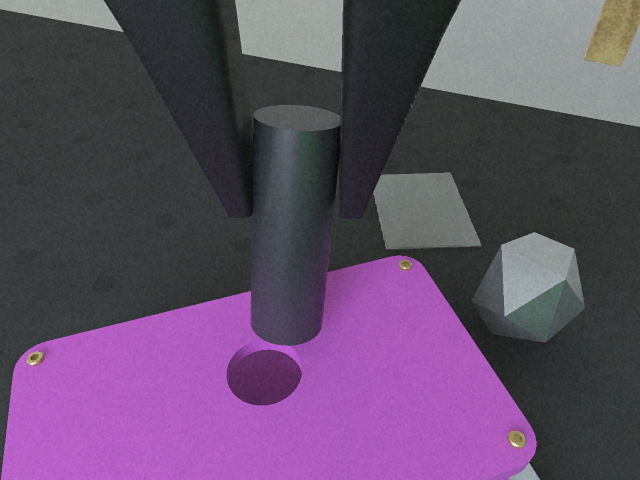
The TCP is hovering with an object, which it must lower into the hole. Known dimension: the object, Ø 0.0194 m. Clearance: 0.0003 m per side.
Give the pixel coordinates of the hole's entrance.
(264, 370)
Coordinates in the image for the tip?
(286, 321)
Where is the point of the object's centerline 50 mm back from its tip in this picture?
(297, 143)
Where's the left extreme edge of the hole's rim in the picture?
(226, 375)
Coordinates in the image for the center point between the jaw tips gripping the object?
(297, 196)
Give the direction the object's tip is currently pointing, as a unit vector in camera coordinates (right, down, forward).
[-0.08, 0.87, 0.49]
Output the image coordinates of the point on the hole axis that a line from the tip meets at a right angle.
(262, 356)
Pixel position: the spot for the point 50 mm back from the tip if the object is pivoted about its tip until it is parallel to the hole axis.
(276, 169)
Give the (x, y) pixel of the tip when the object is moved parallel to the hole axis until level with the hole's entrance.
(287, 336)
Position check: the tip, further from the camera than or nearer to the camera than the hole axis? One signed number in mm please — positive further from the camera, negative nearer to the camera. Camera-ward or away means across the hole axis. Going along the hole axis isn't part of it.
10
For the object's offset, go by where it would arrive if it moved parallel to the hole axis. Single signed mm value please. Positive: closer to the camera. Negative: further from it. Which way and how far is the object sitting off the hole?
-10
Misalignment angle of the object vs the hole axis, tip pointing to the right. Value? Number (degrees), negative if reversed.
-6
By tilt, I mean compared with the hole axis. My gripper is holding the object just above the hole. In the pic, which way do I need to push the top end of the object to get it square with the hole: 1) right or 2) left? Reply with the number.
2
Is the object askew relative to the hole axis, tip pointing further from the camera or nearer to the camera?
Nearer
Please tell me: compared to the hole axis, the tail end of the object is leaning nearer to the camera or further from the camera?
Further
